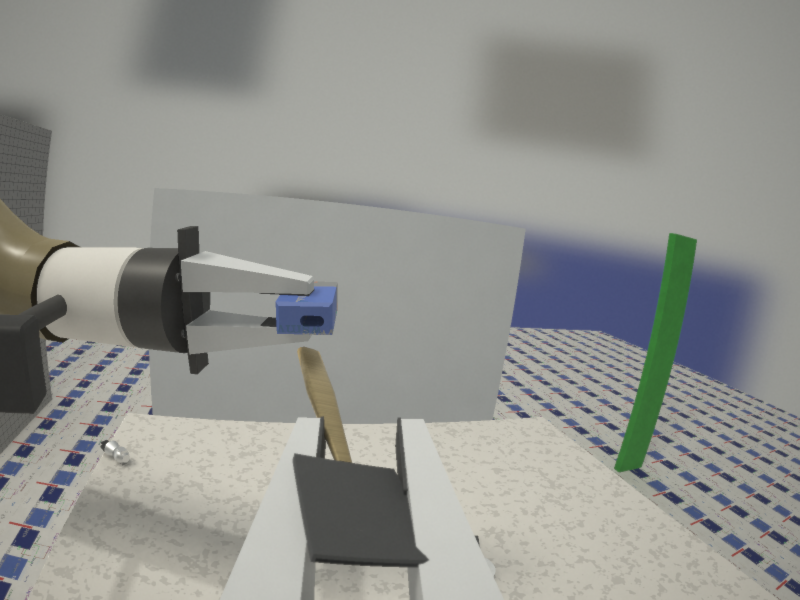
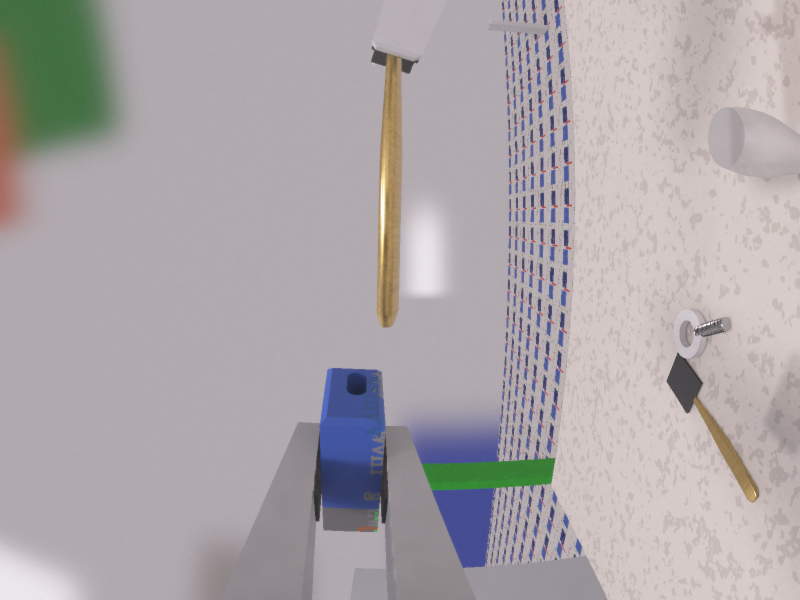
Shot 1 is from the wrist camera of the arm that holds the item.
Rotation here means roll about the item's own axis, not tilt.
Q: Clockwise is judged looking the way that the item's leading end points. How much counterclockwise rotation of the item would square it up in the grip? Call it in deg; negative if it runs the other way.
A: 18
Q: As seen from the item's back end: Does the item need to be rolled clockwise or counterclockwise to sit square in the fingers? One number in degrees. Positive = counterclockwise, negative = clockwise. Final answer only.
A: 18
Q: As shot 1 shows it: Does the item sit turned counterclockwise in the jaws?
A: no
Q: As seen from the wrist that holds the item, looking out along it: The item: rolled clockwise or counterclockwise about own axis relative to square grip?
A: clockwise
